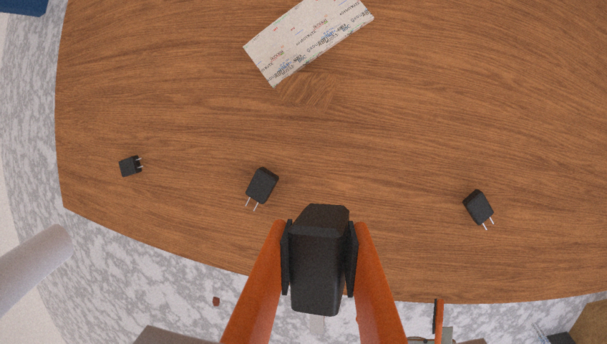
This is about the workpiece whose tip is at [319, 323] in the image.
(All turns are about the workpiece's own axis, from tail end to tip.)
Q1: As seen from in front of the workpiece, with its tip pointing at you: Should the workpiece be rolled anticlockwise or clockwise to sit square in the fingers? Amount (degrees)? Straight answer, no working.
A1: clockwise, 10.8°
